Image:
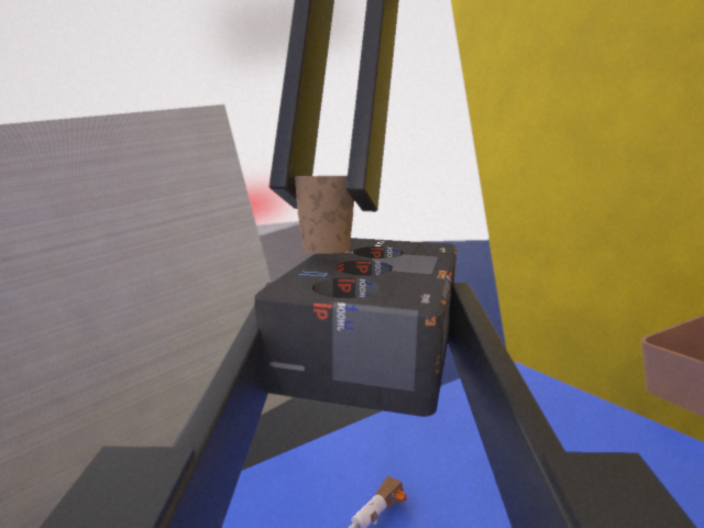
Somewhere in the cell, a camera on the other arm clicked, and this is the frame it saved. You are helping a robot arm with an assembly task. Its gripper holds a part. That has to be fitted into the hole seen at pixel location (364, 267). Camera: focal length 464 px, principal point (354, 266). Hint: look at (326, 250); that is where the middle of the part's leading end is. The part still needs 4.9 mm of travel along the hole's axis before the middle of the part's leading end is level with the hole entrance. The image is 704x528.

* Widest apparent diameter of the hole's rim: 58 px
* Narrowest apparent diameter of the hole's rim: 15 px
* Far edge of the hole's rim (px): (363, 260)
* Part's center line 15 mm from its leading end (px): (325, 206)
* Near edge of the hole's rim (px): (365, 275)
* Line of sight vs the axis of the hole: 75°
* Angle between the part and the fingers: 19°
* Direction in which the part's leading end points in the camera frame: [0.01, 0.99, 0.17]
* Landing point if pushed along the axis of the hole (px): (326, 263)
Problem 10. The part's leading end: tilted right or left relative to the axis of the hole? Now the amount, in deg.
Right, 1°
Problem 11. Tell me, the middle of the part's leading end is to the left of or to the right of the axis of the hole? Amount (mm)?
Left, 12.9 mm
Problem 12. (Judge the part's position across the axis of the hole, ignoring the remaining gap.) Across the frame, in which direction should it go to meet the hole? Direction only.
right
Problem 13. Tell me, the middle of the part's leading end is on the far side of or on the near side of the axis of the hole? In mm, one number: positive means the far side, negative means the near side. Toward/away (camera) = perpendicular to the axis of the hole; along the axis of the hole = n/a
4.2
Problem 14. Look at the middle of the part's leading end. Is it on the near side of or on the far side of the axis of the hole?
Far side
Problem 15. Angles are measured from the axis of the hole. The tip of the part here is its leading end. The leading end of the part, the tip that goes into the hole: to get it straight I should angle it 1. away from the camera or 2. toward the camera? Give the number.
1
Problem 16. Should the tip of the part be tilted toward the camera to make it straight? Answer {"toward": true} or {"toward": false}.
{"toward": false}
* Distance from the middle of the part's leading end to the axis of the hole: 13.6 mm
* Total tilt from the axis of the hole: 6°
